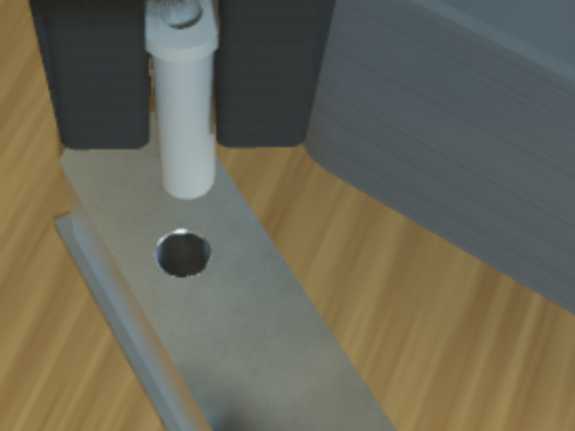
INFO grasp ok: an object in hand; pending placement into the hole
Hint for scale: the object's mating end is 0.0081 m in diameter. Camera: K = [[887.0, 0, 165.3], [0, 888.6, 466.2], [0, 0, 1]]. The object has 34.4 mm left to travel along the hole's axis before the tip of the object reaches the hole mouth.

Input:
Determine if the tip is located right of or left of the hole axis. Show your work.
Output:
Tip at [187, 176], hole at [182, 253]
Gap along the axis ≈ 34.4 mm
Pushed straight in, it lands at [187, 302]
Its miss has a component of 4.3 px right
Scale that way ≈ 5.33 px/mm
Offset = 4.3 / 5.33 = 0.8 mm
Final answer: Right

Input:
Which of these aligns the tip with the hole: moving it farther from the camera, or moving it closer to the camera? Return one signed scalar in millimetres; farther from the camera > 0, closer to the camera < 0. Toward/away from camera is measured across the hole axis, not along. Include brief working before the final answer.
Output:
Tip at [187, 176], hole at [182, 253]
Gap along the axis ≈ 34.4 mm
Pushed straight in, it lands at [187, 302]
Its miss has a component of 49.1 px closer to the camera
Scale that way ≈ 4.52 px/mm
Offset = 49.1 / 4.52 = 10.9 mm
Final answer: +10.9

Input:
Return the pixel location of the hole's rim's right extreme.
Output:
[209, 253]

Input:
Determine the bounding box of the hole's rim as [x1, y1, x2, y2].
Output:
[156, 231, 209, 276]

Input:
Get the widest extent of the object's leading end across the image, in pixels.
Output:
54 px

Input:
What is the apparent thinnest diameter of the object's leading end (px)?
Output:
45 px

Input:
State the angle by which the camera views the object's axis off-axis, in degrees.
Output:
38 deg

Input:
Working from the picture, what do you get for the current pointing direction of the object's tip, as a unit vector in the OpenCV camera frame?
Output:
[0.05, 0.33, 0.94]

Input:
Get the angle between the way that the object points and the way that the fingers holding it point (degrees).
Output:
11 deg

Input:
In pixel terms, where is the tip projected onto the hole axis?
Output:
[182, 119]

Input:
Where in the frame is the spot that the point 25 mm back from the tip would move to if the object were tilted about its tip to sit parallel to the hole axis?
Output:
[187, 37]
